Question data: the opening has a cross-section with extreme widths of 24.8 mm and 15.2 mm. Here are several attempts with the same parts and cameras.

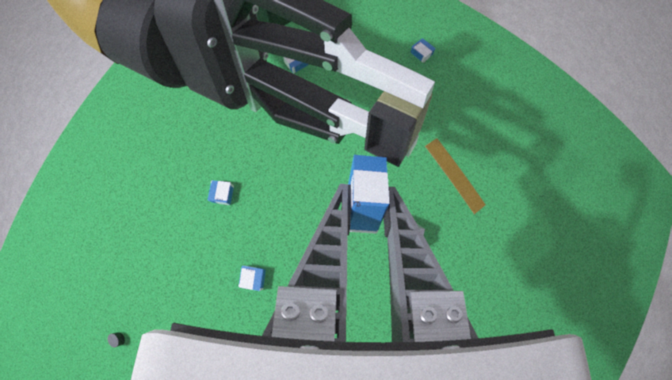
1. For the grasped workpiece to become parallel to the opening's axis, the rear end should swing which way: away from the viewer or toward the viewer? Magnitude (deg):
Away, 16°

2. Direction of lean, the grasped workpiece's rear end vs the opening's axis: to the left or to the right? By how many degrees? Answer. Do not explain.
Right, 26°

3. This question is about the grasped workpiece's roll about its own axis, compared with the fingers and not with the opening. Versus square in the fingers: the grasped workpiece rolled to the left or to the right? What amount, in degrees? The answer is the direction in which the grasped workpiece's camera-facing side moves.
Right, 3°

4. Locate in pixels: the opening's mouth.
(385, 141)

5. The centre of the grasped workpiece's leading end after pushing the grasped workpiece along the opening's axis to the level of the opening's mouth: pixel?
(376, 155)

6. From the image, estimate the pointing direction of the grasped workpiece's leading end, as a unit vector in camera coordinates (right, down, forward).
[0.04, -0.81, 0.58]

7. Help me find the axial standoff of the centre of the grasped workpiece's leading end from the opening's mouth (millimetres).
10 mm

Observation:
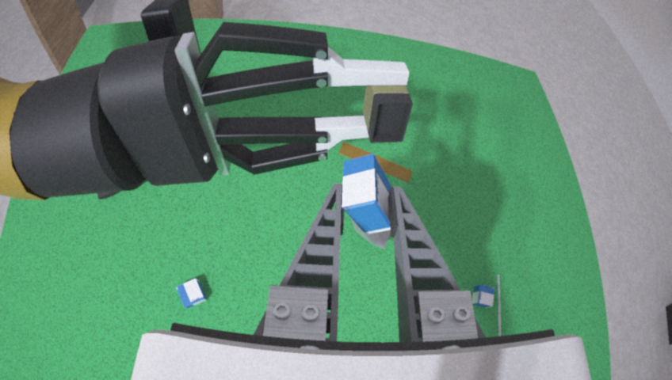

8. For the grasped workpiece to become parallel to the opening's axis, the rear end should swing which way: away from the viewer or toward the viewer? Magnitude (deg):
Away, 3°

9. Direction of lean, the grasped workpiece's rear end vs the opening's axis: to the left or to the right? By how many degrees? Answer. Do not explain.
Left, 8°

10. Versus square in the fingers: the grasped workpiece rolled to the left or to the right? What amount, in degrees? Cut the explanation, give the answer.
Left, 28°

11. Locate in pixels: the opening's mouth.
(390, 123)

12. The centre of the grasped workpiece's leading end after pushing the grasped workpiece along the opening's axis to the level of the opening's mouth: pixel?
(359, 126)

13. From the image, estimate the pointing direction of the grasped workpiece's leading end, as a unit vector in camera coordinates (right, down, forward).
[0.04, -0.81, 0.58]

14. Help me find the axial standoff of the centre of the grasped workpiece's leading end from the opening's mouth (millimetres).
28 mm

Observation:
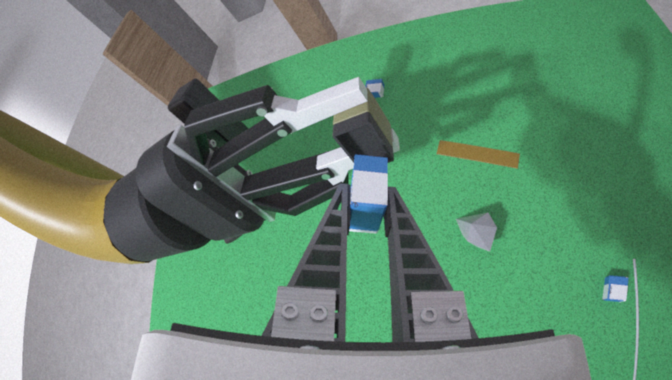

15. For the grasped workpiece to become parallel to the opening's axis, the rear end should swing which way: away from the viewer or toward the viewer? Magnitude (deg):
Toward, 1°

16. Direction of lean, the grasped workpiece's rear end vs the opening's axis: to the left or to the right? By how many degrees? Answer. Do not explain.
Left, 3°

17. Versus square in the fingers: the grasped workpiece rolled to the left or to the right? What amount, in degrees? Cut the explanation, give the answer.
0°

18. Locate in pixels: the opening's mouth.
(364, 148)

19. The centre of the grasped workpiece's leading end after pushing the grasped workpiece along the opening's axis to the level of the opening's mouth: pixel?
(367, 154)

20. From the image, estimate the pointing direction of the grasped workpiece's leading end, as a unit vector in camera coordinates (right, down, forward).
[0.09, -0.83, 0.55]

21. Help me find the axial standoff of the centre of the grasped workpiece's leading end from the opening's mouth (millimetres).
10 mm

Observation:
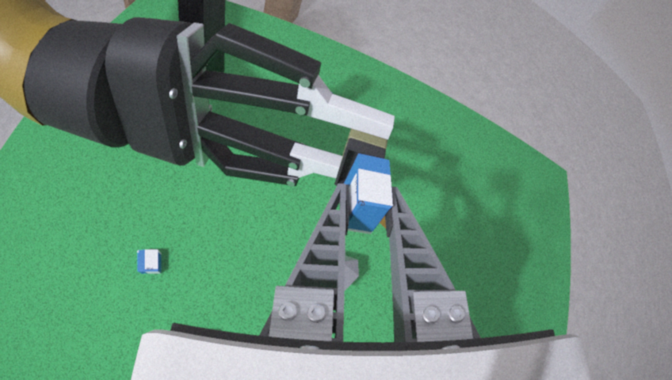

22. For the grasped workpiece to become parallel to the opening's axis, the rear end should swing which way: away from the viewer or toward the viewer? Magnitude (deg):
Toward, 4°

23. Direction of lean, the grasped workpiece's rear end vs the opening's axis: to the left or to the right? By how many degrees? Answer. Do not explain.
Right, 10°

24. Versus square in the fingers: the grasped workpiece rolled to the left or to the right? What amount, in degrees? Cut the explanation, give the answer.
Right, 13°

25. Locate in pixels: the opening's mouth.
(358, 172)

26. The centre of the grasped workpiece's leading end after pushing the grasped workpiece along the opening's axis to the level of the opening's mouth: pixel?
(367, 160)

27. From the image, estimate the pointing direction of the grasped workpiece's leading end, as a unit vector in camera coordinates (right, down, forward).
[0.04, -0.81, 0.58]

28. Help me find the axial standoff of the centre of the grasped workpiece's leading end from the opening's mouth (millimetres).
7 mm

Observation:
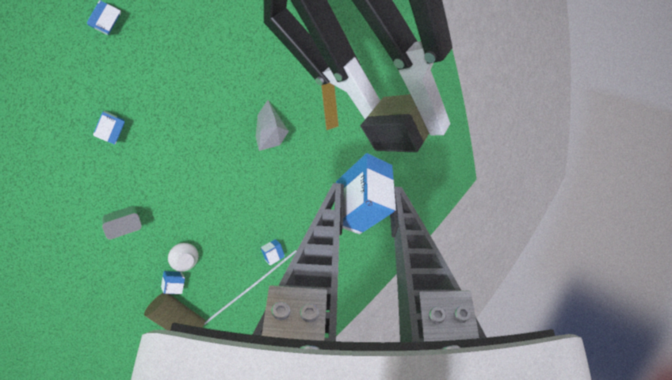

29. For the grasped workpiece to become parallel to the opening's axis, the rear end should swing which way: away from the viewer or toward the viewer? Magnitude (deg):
Away, 16°

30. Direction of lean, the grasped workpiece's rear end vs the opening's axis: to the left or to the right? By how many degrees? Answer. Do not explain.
Right, 28°

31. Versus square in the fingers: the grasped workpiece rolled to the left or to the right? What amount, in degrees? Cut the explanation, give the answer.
Right, 30°

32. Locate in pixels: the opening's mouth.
(388, 138)

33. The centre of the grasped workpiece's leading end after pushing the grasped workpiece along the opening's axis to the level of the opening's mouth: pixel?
(391, 133)

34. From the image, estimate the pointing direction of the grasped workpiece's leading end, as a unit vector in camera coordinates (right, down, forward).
[0.04, -0.81, 0.58]

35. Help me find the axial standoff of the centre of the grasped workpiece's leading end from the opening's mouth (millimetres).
25 mm

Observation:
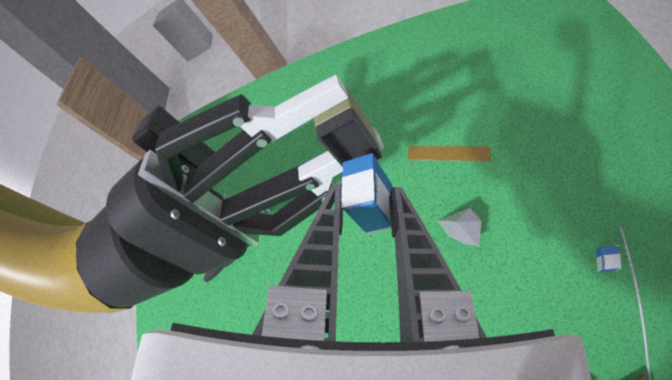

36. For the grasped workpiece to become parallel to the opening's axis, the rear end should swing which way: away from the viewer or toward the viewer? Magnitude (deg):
Toward, 2°

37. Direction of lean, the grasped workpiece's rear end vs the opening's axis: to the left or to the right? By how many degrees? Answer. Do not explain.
Left, 11°

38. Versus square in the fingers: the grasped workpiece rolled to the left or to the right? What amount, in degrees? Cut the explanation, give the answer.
Left, 30°

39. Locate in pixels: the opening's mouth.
(351, 147)

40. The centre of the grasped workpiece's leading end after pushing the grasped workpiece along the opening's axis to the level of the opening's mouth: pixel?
(365, 161)

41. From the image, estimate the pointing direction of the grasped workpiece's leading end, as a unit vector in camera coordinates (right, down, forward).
[0.04, -0.81, 0.58]

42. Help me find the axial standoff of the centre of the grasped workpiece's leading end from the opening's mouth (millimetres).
6 mm

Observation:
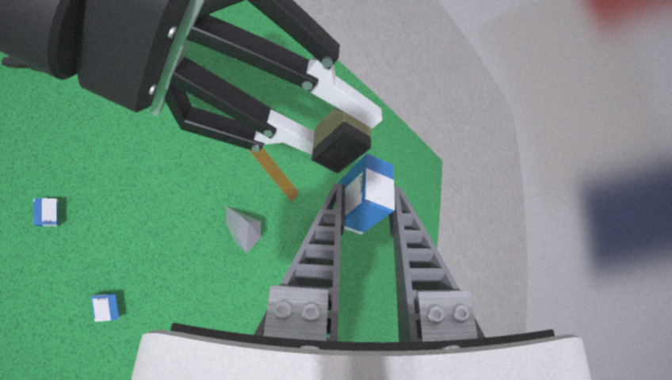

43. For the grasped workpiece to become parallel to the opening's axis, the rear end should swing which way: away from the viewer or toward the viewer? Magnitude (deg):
0°

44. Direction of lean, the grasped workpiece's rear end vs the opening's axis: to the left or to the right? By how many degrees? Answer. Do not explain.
Left, 2°

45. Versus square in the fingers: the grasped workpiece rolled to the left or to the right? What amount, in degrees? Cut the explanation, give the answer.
Right, 27°

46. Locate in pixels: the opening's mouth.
(340, 153)

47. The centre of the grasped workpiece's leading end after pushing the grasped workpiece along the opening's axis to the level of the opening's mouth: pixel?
(364, 138)

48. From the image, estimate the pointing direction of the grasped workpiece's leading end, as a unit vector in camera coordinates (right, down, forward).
[0.08, -0.81, 0.58]

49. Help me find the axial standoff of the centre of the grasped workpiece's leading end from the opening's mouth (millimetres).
20 mm

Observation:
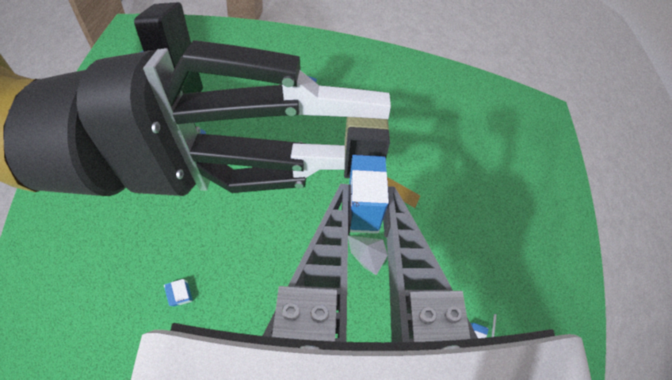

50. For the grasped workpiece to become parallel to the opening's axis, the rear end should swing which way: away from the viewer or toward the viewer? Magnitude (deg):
0°

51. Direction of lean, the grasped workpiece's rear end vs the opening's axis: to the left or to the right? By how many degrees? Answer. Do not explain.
0°

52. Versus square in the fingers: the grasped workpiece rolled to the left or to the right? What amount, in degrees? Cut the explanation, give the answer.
0°

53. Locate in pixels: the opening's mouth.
(365, 160)

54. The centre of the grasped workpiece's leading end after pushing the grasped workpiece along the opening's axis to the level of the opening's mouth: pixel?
(365, 160)

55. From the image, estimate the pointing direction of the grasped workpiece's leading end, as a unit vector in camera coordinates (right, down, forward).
[0.04, -0.81, 0.58]

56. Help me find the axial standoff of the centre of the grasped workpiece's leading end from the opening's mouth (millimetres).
6 mm
